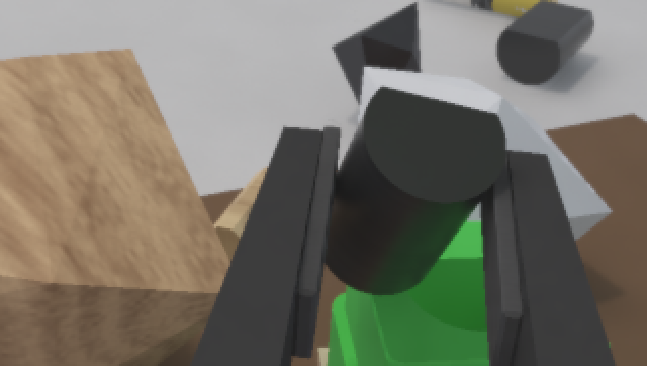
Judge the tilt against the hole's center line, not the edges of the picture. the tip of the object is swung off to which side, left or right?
left
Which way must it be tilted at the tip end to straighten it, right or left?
right
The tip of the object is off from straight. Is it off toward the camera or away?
away
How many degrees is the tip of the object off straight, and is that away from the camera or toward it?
27°, away from the camera
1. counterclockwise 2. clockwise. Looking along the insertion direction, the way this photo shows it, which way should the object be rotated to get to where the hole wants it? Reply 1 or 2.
1
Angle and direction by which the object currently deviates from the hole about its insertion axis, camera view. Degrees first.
13° clockwise
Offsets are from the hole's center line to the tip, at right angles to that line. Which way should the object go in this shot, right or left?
It should go right.
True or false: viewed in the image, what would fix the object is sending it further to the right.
True
